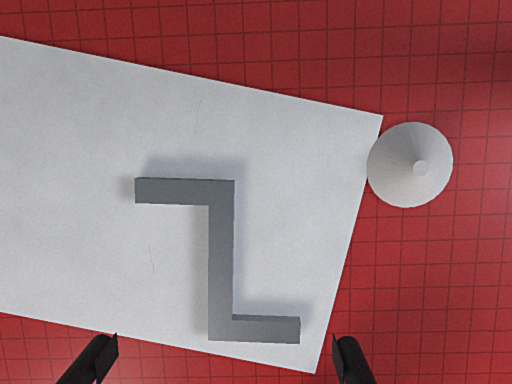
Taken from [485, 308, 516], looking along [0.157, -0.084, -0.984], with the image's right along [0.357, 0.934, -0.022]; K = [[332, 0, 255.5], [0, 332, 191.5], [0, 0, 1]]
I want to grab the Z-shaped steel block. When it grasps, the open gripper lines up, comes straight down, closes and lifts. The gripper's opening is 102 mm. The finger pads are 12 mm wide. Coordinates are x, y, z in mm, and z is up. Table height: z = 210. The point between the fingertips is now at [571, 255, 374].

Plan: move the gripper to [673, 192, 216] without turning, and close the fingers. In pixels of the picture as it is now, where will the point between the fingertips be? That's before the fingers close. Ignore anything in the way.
[222, 350]

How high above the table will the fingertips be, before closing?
6 mm

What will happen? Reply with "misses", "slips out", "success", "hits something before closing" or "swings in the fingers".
misses

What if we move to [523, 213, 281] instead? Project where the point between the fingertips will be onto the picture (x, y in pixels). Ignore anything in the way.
[162, 227]

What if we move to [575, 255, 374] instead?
[227, 351]

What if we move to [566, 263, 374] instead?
[234, 330]

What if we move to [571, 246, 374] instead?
[205, 350]
